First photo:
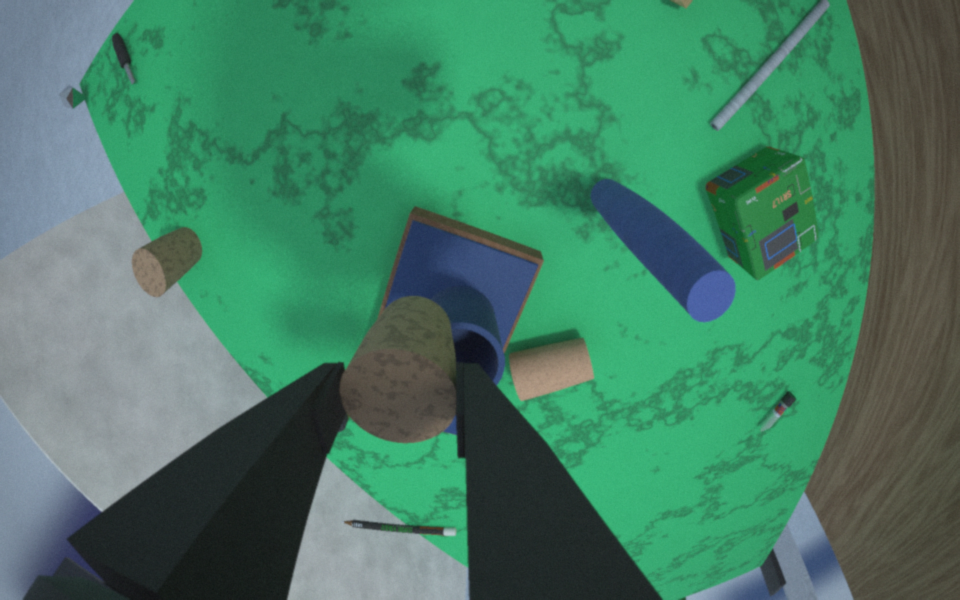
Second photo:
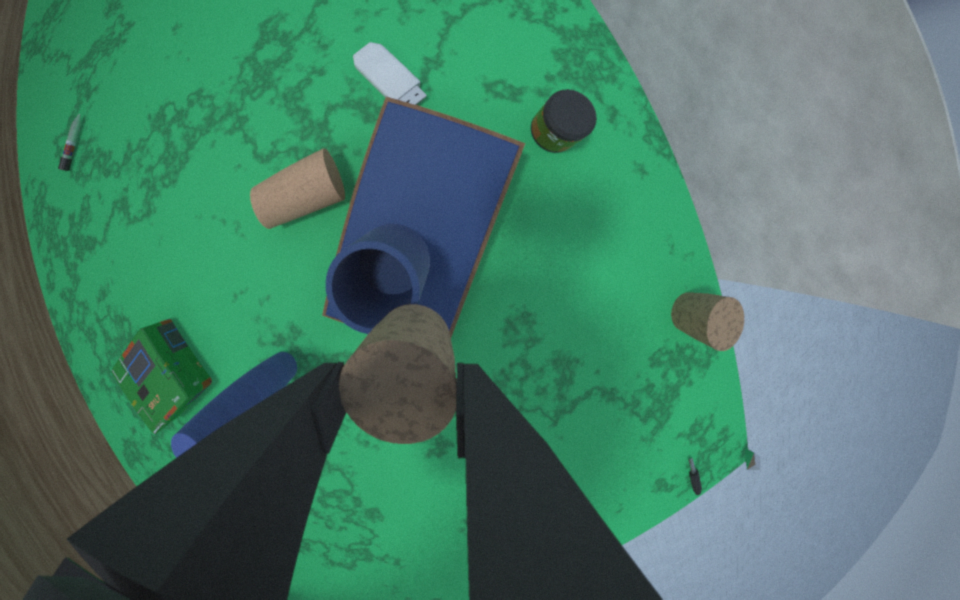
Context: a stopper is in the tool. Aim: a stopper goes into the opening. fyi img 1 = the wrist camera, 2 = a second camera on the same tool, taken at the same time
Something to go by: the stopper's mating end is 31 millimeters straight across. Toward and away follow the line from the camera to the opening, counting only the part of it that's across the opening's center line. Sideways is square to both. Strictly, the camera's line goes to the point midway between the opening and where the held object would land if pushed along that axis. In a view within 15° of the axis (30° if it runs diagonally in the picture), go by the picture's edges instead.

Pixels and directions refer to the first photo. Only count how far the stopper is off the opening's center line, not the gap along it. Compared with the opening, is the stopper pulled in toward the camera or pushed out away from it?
Pulled in

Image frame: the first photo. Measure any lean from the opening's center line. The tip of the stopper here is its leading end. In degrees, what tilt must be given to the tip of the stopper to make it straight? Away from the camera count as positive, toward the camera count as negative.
+4°
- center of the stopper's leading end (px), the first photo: (414, 329)
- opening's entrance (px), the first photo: (459, 364)
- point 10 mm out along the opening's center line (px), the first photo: (458, 377)
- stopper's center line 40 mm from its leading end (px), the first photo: (398, 395)
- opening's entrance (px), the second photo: (371, 289)
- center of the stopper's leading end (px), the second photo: (414, 338)
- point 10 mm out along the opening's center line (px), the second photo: (364, 298)
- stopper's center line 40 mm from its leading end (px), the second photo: (398, 392)
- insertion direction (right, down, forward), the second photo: [-0.04, -0.33, 0.94]
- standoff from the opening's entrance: 5.0 mm
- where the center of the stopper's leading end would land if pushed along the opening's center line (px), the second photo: (415, 333)
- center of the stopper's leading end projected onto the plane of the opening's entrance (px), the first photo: (416, 324)
